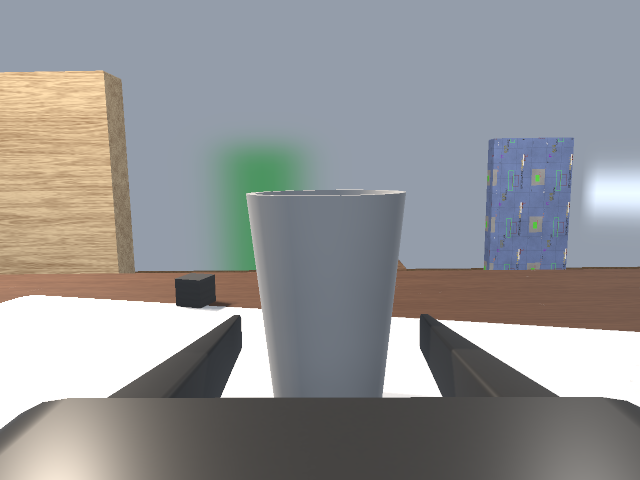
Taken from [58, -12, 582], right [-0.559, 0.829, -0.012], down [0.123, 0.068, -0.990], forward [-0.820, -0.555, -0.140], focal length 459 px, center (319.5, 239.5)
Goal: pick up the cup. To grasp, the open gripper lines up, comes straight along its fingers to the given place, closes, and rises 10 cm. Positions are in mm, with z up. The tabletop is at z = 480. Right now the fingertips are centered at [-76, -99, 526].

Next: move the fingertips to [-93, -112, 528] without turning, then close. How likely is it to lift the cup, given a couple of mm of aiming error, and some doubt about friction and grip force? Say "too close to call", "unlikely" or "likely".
likely
